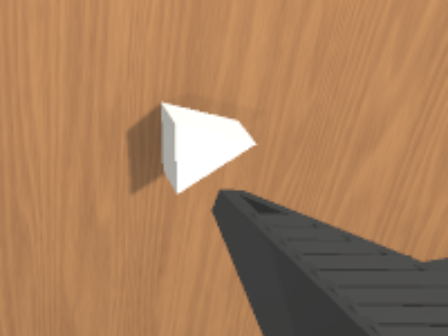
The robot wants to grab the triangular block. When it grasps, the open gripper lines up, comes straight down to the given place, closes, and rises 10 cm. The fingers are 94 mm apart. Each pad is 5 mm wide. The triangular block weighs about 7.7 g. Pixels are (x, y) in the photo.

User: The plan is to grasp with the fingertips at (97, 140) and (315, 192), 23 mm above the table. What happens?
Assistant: A finger catches its edge, and pushes it aside.
